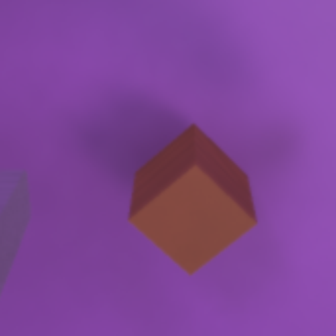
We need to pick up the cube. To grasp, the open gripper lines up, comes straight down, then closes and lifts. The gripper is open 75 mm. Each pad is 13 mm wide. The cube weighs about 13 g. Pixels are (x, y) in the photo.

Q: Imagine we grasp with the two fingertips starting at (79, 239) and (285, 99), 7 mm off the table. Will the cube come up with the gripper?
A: Yes.
